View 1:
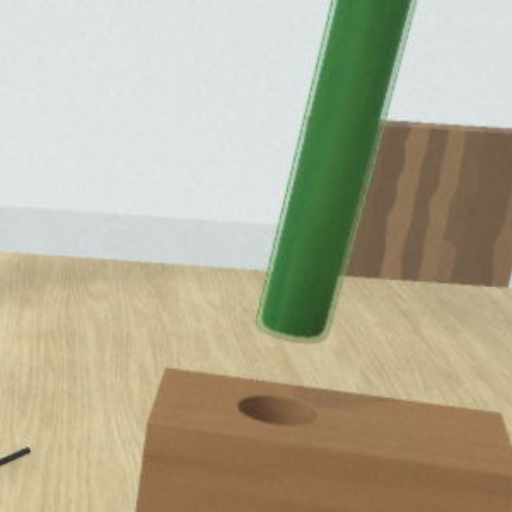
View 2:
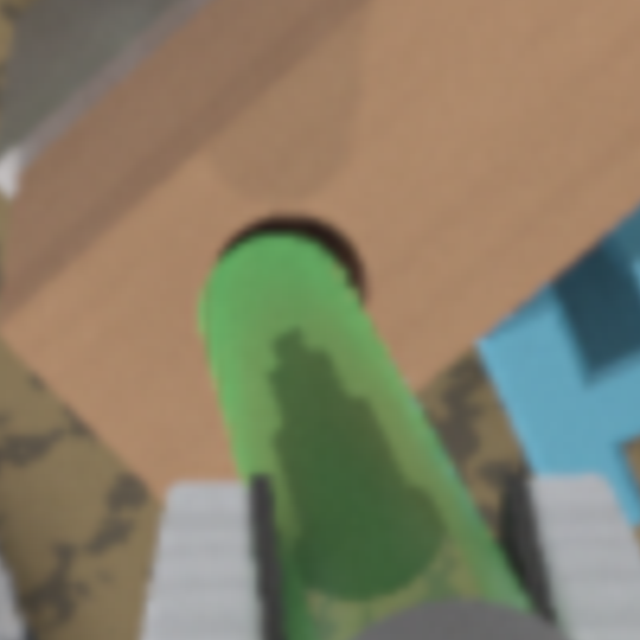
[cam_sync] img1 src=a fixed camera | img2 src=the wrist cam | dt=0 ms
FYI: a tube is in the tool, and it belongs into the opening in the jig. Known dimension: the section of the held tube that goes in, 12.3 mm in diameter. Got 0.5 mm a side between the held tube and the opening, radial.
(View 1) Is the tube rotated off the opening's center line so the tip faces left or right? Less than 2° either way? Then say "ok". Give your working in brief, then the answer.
Tip at (290, 332)
30 mm back along its center line: (336, 150)
If it were straight, that would be at (322, 150)
The difference has a component of 13.2 px right
At about 6.59 px/mm, that's 13.2 / 6.59 = 2.0 mm
Its tail end leans asin(2.0 / 30) = 4° that way, so its tip points left
Answer: left
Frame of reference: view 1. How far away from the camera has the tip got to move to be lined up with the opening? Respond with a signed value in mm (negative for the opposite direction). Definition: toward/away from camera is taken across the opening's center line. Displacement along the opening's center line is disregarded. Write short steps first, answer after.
View 1: tip at (290, 332), opening at (276, 410)
View 2: tip at (275, 310), opening at (288, 290)
Let g be the gap along the axis, d the offset away from view 1's camera, and s the offset to the right in view 1
s ≈ -0.1 mm
In view 1 it looks 13.1 mm out along the axis: 0.94 g + 0.35 d = 13.1
In view 2 it looks 1.3 mm out along the axis: 0.29 g - 0.85 d - 0.43 s = 1.3
Solving: g = 12.9 mm, d = 2.9 mm
Answer: -2.9
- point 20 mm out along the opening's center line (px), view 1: (297, 296)
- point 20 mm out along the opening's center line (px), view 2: (306, 365)
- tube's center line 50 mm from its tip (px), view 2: (352, 499)
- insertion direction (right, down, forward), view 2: [-0.03, -0.32, 0.95]
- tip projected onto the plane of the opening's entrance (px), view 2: (266, 265)
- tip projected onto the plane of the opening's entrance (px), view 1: (277, 404)
